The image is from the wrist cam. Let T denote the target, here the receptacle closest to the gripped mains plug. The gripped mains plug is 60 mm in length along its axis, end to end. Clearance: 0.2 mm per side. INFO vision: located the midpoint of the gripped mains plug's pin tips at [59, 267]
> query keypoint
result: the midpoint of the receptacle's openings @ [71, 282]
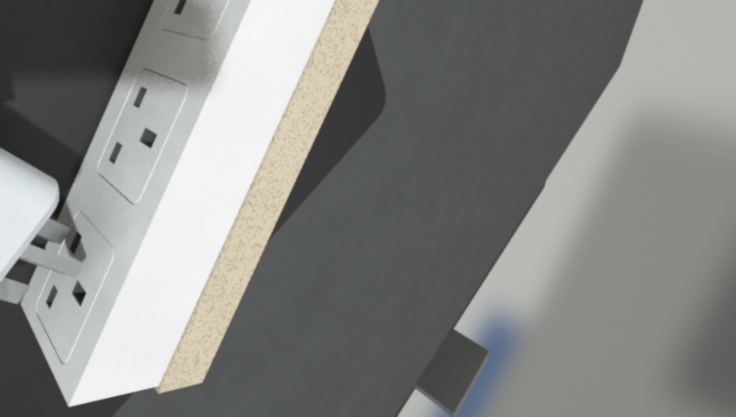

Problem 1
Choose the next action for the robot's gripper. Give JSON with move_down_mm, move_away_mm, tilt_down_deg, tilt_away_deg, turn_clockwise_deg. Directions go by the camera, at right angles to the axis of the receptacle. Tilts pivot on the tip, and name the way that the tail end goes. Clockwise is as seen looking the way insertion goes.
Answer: {"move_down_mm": 4.9, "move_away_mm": 1.3, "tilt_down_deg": 19, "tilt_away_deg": 11, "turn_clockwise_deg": 22}
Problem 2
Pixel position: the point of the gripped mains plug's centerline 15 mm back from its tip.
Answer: [11, 249]
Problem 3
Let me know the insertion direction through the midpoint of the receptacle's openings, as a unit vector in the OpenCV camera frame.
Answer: [0.49, 0.20, 0.85]
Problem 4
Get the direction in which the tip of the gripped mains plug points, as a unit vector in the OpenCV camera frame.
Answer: [0.29, 0.51, 0.81]
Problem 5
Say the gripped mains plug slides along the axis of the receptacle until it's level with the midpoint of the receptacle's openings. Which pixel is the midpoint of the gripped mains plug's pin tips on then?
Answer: [76, 268]
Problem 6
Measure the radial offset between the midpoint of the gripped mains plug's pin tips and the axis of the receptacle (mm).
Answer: 5.1 mm
